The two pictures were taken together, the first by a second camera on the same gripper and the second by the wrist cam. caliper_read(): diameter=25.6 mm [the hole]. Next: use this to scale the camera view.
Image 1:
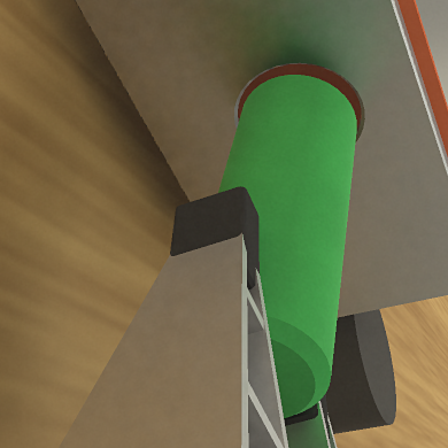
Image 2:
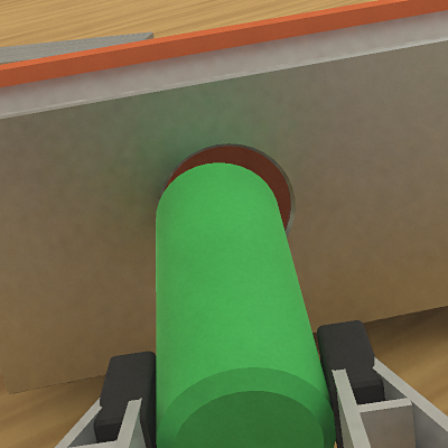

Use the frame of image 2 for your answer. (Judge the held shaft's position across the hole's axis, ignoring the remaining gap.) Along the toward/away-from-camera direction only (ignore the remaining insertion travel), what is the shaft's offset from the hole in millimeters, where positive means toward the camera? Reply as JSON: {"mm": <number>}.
{"mm": 1.2}
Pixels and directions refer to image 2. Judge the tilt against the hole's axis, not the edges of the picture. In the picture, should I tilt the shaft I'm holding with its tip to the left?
Yes
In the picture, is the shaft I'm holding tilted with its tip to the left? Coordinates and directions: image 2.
No
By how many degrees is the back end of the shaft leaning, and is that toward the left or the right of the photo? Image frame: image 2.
4°, toward the left.
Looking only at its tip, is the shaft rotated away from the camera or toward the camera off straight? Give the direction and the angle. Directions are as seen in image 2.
Toward the camera, 4°
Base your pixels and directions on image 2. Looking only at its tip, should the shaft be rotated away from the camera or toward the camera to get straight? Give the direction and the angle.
Away from the camera, 4°
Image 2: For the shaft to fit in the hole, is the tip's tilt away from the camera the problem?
No
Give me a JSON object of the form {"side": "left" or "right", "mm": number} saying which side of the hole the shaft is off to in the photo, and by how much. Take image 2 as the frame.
{"side": "left", "mm": 2.1}
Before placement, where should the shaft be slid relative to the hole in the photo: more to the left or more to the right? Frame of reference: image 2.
It should be slid more to the right.
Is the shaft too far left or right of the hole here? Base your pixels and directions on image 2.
left
